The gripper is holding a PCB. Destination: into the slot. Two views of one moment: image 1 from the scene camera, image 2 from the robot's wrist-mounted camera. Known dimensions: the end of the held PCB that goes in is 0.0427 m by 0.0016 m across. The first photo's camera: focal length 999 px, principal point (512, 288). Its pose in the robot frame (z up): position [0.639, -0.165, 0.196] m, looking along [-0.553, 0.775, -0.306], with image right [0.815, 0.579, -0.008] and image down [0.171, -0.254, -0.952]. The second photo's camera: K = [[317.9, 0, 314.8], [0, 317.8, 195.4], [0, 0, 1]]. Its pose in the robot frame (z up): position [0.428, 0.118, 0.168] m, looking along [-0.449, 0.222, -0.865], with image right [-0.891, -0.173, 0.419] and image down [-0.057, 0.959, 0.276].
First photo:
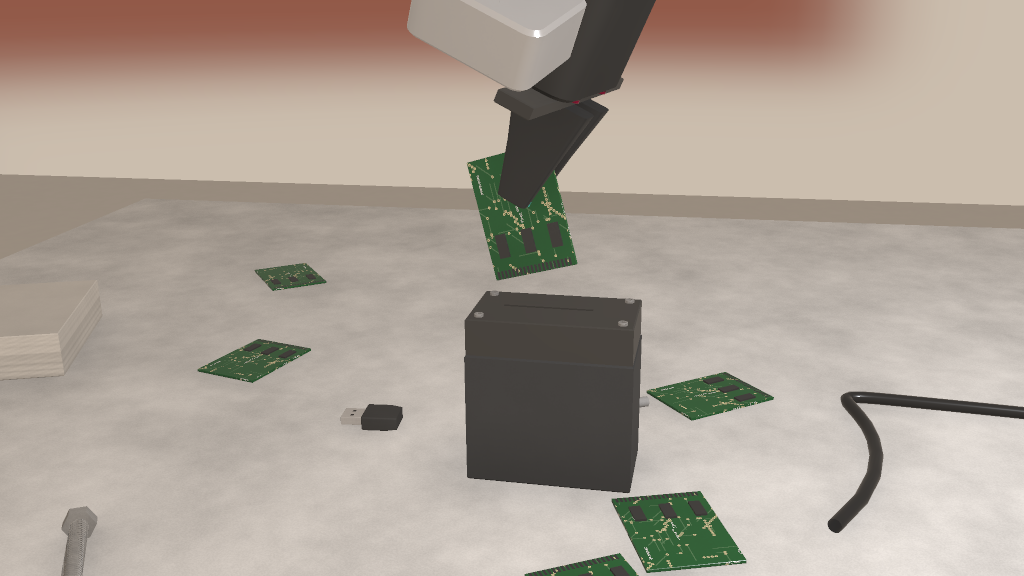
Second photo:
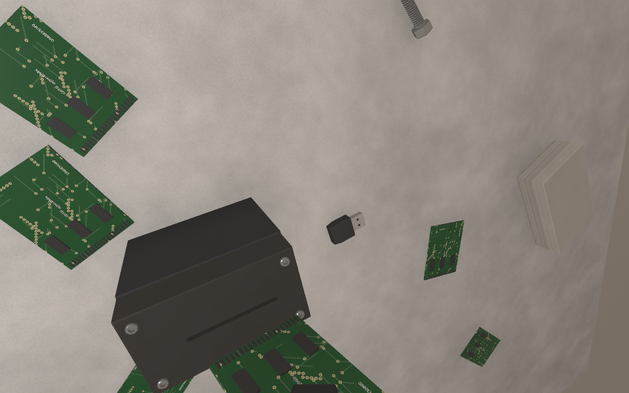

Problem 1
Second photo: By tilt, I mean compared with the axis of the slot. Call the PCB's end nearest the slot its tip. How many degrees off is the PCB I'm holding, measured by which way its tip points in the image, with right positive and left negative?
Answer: -16°
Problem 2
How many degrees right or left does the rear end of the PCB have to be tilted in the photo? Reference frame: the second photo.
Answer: 16° left.
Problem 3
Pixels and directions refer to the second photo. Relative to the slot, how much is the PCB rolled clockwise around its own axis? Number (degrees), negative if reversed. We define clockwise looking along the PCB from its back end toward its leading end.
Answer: 13
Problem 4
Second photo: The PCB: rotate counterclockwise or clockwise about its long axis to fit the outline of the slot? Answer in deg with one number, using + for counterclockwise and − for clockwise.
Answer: 13
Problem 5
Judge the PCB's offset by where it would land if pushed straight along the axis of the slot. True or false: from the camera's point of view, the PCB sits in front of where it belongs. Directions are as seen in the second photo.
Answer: False
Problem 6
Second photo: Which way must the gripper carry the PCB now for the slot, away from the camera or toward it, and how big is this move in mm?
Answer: Toward the camera, 1.8 mm.
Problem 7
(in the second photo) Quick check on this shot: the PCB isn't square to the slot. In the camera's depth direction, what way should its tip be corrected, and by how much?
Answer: Away from the camera, 8°
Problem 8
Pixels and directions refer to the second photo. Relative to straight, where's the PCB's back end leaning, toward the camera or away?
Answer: It's leaning away from the camera.
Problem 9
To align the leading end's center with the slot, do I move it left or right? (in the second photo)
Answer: Left
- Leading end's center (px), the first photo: (536, 272)
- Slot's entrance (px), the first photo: (548, 307)
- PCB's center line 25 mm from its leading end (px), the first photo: (523, 221)
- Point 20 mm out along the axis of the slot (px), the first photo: (548, 267)
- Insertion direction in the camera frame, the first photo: [0.01, 0.95, 0.31]
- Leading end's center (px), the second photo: (257, 338)
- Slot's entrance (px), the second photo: (234, 318)
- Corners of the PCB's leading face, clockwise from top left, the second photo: (209, 365), (296, 314), (295, 317), (209, 368)
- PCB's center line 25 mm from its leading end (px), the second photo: (293, 379)
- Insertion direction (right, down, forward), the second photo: [-0.42, -0.28, 0.87]
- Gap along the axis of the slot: 16.6 mm
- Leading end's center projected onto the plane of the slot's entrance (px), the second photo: (247, 315)
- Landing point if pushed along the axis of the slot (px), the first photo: (536, 305)
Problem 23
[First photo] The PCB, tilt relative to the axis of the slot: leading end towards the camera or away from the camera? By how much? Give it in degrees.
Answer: Towards, 11°
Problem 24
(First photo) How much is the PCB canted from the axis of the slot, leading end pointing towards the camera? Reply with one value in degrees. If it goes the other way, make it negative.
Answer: 11
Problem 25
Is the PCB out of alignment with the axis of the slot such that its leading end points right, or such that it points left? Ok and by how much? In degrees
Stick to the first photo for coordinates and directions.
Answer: Right, 14°
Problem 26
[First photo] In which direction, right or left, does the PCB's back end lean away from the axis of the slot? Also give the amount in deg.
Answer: Left, 14°
